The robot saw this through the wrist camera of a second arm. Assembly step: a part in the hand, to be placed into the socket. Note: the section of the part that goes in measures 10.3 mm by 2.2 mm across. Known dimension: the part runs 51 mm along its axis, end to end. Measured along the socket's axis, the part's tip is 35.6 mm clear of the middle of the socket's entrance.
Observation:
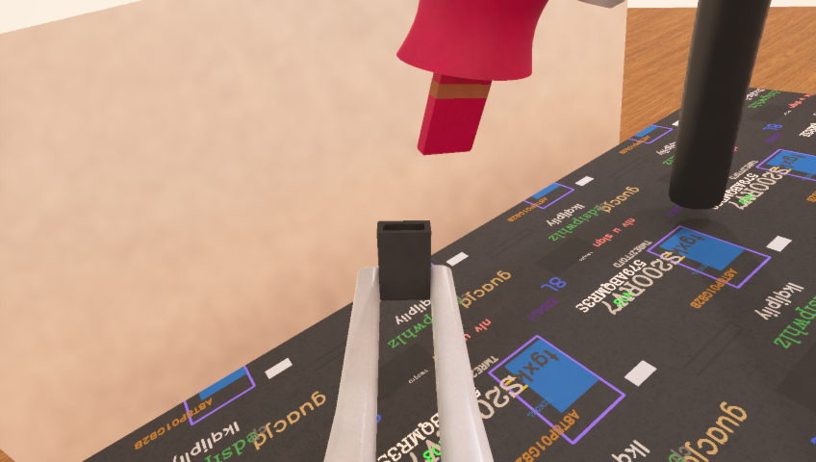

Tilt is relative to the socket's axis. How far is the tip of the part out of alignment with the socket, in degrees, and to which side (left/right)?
11.8 degrees, left

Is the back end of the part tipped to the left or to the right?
right

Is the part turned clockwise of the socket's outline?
No.

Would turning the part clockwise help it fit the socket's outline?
Yes.

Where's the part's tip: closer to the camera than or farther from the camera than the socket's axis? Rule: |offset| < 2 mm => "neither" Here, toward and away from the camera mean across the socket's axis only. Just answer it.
Closer

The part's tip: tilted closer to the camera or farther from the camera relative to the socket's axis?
Farther

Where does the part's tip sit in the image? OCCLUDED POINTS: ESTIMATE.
(444, 150)

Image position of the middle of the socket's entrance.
(403, 226)

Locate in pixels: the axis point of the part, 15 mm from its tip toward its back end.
(466, 64)

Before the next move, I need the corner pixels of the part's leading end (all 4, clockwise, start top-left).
(417, 149), (463, 146), (469, 151), (423, 155)

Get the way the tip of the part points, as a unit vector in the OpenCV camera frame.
[-0.19, 0.80, 0.57]

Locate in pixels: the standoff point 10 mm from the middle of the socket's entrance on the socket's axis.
(403, 194)

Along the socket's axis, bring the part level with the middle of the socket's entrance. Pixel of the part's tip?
(439, 310)
